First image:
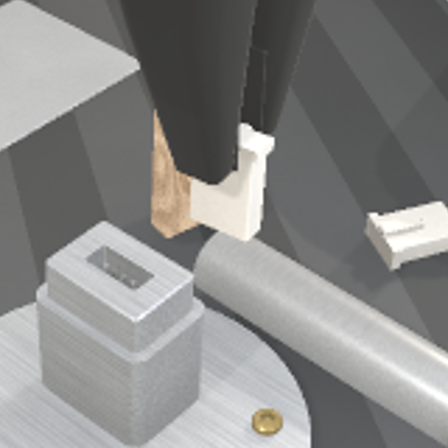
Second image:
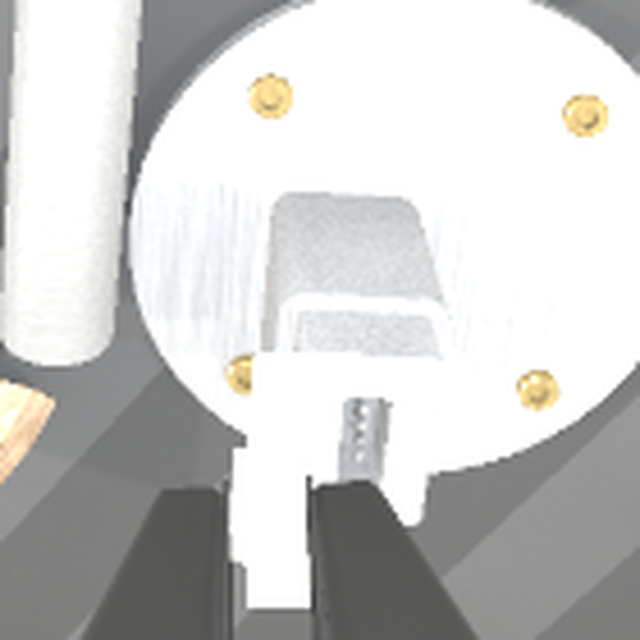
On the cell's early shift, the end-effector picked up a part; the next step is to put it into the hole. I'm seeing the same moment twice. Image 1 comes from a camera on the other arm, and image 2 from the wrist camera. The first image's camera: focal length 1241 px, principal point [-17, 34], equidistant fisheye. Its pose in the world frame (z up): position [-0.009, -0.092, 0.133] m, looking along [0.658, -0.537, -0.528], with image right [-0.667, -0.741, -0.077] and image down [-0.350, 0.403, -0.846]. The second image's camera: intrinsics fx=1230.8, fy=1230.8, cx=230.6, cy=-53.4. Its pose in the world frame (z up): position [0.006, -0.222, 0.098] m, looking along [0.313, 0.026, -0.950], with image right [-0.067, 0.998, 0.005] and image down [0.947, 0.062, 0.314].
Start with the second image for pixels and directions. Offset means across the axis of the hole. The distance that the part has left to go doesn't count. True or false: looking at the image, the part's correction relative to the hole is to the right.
True
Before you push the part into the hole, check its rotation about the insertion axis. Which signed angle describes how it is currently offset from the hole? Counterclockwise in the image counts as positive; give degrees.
+6°
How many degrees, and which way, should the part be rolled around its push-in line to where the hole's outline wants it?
6° clockwise.
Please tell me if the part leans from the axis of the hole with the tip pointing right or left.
right
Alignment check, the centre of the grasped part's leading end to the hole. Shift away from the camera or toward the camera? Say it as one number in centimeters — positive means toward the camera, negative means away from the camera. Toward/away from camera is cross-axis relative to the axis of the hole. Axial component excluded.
-1.5
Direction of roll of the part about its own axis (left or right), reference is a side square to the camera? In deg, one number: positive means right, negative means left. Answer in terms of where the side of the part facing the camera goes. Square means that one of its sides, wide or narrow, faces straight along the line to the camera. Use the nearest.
-4
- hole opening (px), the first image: [119, 267]
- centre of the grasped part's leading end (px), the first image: [224, 224]
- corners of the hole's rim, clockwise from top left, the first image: [83, 259], [104, 244], [155, 275], [134, 291]
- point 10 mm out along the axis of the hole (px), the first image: [118, 222]
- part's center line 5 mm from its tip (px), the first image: [226, 198]
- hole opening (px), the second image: [363, 443]
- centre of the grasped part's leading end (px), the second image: [281, 398]
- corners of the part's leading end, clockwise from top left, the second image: [254, 349], [304, 349], [307, 445], [259, 445]
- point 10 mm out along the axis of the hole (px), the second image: [374, 515]
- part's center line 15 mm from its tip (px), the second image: [276, 523]
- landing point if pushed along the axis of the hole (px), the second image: [276, 328]
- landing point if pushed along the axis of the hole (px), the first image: [221, 273]
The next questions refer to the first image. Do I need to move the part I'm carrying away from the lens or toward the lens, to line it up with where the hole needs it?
I need to move it away from the lens.
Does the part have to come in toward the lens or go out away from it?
out
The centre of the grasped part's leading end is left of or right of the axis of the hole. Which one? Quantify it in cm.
right, 1.7 cm
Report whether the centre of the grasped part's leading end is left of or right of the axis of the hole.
right
